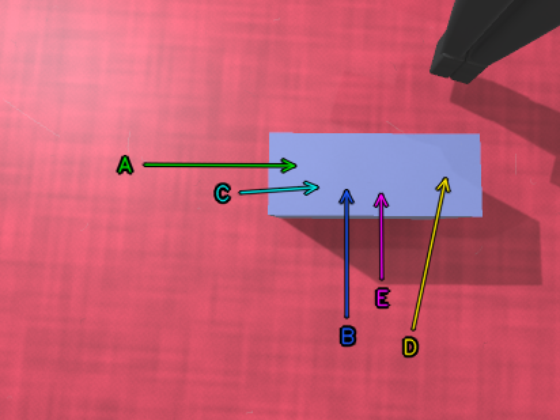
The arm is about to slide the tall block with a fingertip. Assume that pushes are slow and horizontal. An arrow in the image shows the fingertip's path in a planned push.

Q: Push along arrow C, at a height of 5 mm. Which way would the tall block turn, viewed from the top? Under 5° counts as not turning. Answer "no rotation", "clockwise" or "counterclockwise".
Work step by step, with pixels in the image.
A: The push goes from (240, 192) to (316, 187).
In the image, it goes mostly right.
The center of mass is at (363, 183). Projected to the push's height, it's at (356, 188).
The push's line passes through the center of mass.
Pushing right, through the center of mass, slides it with almost no turn.
Answer: no rotation
